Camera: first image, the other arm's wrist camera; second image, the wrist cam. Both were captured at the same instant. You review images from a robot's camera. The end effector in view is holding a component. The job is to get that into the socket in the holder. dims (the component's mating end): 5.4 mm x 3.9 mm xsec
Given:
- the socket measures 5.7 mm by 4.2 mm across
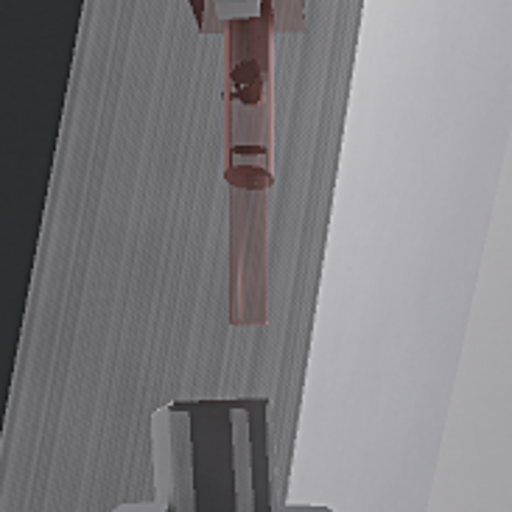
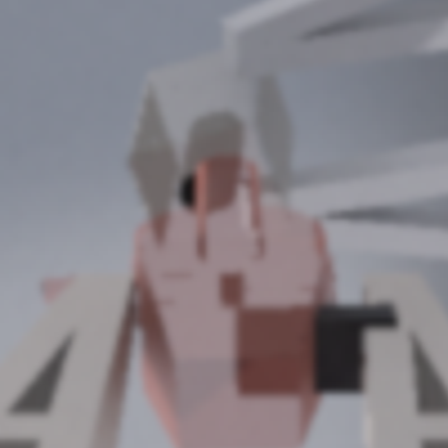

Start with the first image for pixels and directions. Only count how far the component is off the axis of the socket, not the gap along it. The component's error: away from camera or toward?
Toward the camera.
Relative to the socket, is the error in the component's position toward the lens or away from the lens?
Toward the lens
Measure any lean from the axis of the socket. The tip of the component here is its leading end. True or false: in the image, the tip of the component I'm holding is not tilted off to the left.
False
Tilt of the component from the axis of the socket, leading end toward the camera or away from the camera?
Away
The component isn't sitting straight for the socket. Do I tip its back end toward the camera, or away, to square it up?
Away
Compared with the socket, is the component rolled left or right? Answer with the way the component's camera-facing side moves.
Left
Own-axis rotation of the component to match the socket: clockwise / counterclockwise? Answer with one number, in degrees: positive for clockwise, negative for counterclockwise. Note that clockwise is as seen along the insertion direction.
-17
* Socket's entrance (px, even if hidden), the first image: (209, 405)
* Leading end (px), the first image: (248, 324)
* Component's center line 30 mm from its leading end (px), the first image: (249, 42)
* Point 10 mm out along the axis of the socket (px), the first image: (204, 313)
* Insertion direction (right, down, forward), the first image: [0.06, 1.00, -0.06]
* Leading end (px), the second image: (227, 175)
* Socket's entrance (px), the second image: (207, 191)
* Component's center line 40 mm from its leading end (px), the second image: (235, 350)
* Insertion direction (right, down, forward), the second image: [-0.09, -0.39, 0.92]
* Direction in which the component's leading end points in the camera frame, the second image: [-0.16, -0.33, 0.93]
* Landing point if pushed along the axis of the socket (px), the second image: (231, 142)
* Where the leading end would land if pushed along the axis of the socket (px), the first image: (253, 400)
